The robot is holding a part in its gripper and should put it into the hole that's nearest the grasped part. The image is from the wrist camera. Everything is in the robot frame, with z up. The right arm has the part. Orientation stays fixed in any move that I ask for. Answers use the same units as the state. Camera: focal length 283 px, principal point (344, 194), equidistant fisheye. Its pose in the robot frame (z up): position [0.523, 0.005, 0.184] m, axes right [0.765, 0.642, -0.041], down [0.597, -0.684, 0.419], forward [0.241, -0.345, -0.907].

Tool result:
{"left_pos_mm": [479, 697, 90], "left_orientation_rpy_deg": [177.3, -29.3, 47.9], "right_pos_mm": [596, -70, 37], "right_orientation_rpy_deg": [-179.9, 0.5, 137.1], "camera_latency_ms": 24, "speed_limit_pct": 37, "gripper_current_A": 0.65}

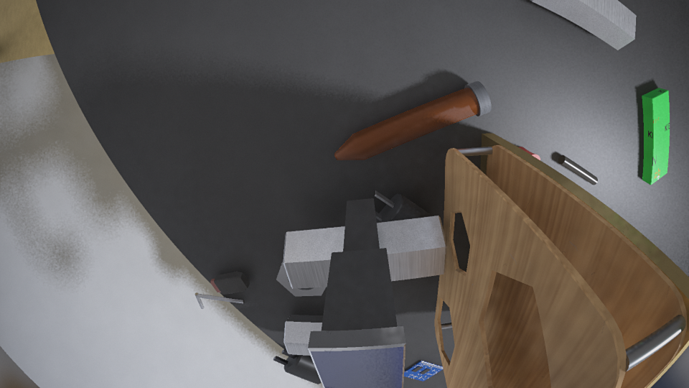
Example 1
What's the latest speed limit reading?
37%

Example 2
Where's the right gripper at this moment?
[596, -70, 37]

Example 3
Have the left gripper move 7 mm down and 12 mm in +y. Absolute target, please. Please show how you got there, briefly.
Now at [479, 697, 90]
Move by [0, 12, -7]
x: 479 + 0 = 479
y: 697 + 12 = 709
z: 90 - 7 = 83
Answer: [479, 709, 83]
